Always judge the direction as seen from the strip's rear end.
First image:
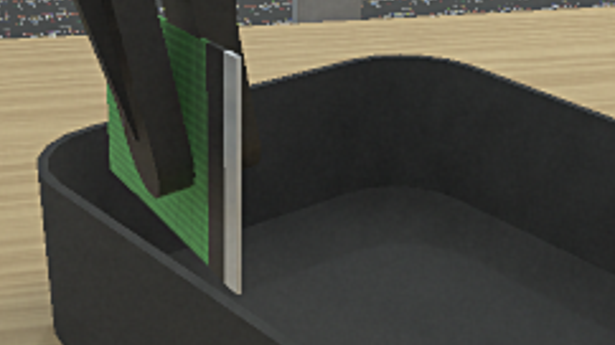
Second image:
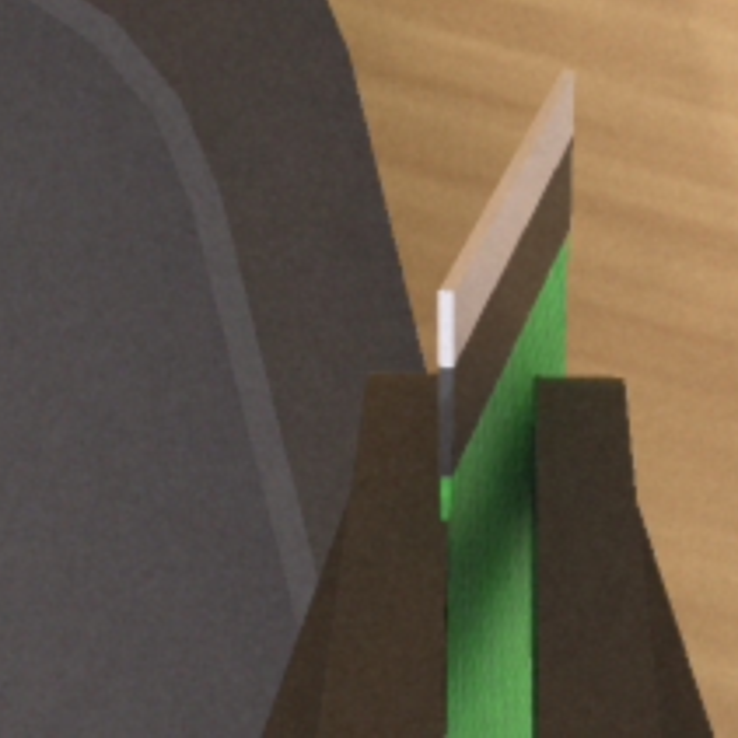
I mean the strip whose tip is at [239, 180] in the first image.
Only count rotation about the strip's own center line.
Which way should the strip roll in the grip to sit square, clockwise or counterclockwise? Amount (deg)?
13° clockwise
